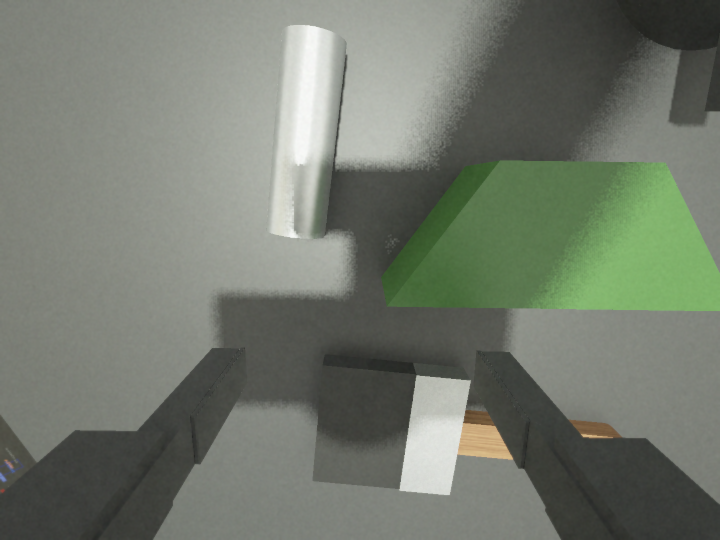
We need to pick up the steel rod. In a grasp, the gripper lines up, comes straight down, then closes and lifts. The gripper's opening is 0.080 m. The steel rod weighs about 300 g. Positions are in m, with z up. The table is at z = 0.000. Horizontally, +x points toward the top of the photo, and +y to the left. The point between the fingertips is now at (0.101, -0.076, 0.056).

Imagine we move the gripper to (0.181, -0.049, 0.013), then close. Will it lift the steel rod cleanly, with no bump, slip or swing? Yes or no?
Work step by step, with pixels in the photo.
Open fingertips: (199, 140) and (392, 142)
Their height above the table: 0.013 m
Way in: clear.
The fingers overlap it by 0.013 m from their tips.
Width at the pads: 0.026 m
Once gripped, the pads press on it head-on.
Weight: about 300 g
Center of mass: (304, 141), 0.000 m horizontally from the middle of where it's gripped
The pads can hold that.
Answer: Yes

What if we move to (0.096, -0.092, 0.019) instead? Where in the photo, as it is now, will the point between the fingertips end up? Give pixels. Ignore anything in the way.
(397, 338)

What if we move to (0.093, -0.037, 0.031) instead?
(268, 357)

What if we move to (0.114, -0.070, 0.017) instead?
(346, 298)

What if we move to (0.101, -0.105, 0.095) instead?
(474, 442)

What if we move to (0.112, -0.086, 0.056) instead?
(389, 337)

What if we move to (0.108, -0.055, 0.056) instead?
(301, 347)

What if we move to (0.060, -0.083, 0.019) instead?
(375, 412)

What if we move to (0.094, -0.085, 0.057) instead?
(387, 386)
